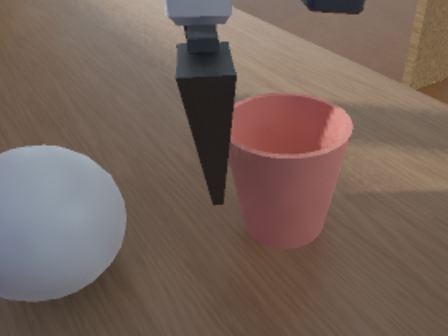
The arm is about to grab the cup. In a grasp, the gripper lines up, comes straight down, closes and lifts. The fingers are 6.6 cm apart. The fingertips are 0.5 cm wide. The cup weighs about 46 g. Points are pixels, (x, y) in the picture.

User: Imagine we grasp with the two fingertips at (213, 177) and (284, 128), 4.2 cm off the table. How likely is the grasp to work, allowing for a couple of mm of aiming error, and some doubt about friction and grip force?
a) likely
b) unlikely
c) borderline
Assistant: c
